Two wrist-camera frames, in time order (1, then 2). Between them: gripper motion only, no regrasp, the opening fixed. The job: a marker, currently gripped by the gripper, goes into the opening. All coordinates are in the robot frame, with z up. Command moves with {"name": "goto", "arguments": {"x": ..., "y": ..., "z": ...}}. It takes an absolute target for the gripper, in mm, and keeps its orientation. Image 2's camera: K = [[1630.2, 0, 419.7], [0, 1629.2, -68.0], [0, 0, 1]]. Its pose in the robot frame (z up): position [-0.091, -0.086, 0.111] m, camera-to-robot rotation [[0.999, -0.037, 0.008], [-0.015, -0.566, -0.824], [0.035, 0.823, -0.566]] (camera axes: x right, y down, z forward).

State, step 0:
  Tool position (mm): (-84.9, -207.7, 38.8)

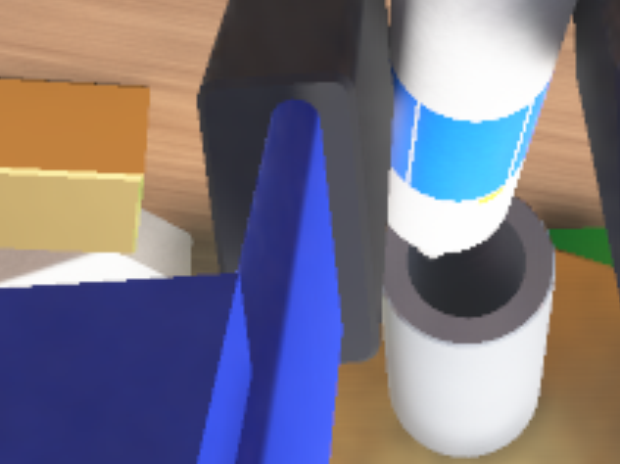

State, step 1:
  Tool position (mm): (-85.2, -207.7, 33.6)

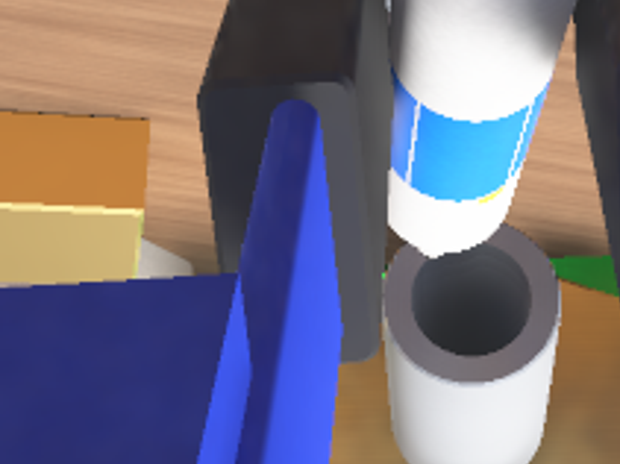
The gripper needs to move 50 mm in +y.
{"name": "goto", "arguments": {"x": -85.2, "y": -157.7, "z": 33.6}}
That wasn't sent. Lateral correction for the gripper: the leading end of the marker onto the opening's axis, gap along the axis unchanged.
{"name": "goto", "arguments": {"x": -79.9, "y": -207.7, "z": 34.9}}
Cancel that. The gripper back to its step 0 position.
{"name": "goto", "arguments": {"x": -84.9, "y": -207.7, "z": 38.8}}
